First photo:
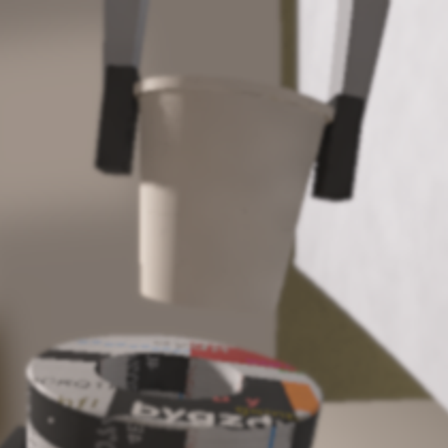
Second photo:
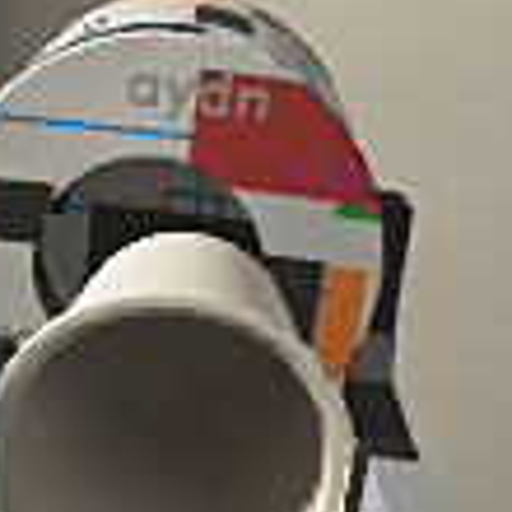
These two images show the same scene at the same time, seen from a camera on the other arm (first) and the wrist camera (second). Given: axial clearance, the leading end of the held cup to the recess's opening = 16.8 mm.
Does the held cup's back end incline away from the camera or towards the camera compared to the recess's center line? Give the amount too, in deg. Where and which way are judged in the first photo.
0 deg
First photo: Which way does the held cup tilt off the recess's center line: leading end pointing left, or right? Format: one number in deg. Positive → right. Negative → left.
0
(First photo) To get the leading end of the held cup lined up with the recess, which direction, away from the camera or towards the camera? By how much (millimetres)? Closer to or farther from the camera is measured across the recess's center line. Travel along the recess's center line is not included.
2.3 mm away
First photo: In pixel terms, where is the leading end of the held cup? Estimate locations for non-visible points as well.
(208, 297)
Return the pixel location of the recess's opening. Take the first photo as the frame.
(170, 372)
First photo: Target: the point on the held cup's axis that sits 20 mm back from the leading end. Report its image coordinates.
(221, 196)
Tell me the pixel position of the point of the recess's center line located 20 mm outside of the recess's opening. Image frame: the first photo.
(180, 276)
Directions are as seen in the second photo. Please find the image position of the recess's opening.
(147, 268)
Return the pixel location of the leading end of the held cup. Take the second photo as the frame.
(183, 333)
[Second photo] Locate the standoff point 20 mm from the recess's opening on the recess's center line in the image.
(136, 318)
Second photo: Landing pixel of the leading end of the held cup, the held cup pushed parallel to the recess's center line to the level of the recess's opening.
(188, 290)
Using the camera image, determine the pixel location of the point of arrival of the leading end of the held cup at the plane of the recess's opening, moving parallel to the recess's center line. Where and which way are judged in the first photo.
(199, 378)
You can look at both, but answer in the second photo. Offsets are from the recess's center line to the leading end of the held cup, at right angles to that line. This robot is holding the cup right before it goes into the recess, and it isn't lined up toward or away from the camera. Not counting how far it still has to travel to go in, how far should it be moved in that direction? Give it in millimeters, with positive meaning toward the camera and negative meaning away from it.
+2.1 mm
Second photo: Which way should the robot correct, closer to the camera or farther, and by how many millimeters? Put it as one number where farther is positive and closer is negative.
-2.1 mm
